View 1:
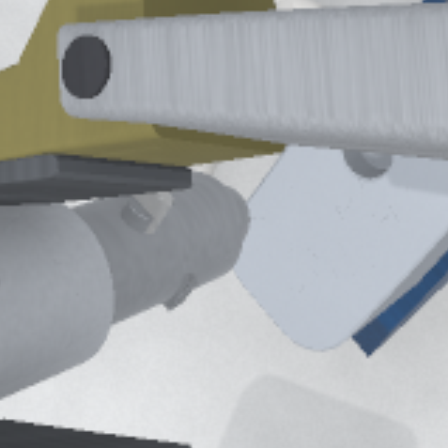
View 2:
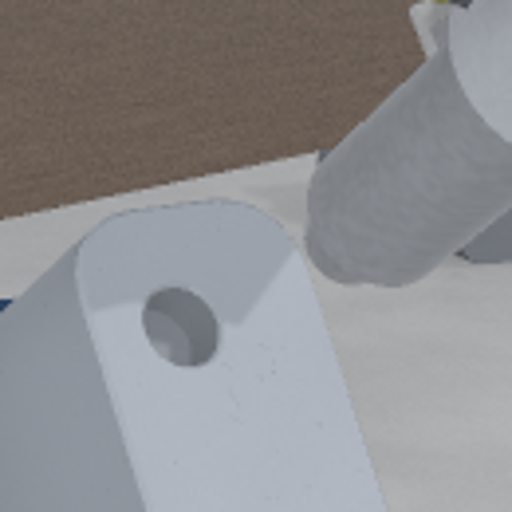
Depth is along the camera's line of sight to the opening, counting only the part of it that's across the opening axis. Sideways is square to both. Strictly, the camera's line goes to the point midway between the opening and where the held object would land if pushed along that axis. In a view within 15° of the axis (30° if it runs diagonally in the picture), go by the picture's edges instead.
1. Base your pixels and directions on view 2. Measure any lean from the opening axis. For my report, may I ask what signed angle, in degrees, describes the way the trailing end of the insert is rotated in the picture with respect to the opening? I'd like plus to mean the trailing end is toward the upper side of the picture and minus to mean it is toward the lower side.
+2°
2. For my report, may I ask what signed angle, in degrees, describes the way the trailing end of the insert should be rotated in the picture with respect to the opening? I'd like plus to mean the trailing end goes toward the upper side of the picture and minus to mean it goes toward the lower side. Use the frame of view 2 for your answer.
-2°
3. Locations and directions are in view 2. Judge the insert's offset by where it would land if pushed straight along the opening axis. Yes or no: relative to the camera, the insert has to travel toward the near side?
No
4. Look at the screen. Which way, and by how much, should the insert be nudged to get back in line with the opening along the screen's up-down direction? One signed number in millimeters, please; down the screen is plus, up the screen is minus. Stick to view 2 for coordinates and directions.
-3.6 mm
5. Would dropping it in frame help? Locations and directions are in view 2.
No
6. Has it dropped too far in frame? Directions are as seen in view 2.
Yes
